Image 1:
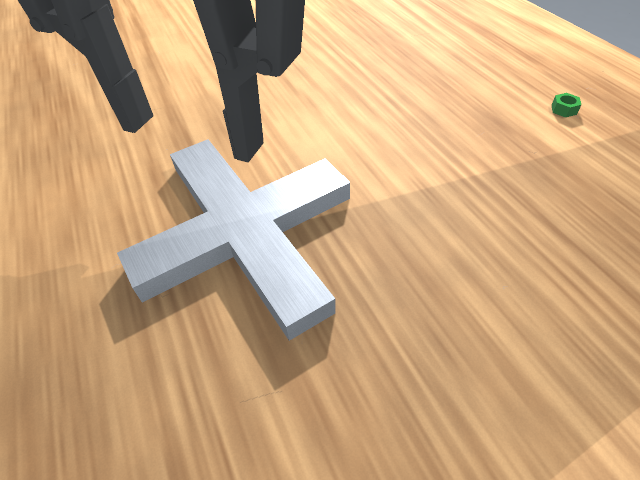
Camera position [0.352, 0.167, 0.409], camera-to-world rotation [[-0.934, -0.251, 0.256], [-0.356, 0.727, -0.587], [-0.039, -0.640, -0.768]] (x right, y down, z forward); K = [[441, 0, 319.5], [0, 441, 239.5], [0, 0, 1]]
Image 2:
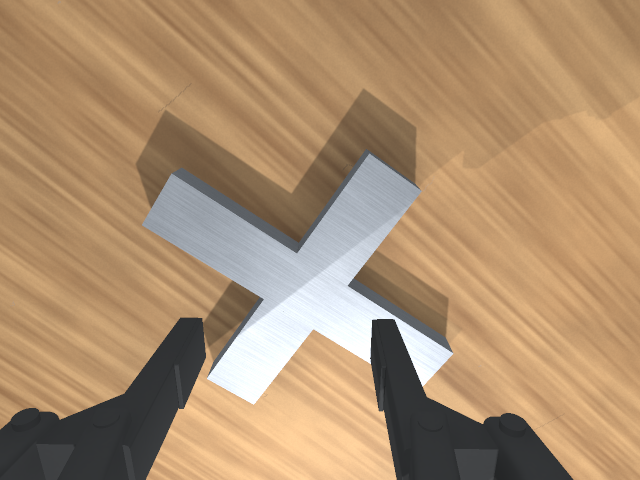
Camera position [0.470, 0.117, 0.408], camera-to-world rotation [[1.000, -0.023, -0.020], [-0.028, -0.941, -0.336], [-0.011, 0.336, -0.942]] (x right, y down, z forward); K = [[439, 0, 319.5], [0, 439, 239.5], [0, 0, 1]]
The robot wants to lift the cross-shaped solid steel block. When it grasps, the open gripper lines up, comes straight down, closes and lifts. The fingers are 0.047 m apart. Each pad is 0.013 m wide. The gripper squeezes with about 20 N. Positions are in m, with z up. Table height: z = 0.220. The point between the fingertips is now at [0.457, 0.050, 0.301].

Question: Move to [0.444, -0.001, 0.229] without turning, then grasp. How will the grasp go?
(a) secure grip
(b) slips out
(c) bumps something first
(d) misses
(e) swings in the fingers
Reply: c

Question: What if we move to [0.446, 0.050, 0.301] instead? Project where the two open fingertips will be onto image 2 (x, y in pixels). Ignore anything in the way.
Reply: [165, 337] and [331, 339]

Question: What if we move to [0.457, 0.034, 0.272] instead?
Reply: [230, 331] and [362, 332]

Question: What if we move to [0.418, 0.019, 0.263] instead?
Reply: [138, 356] and [259, 357]
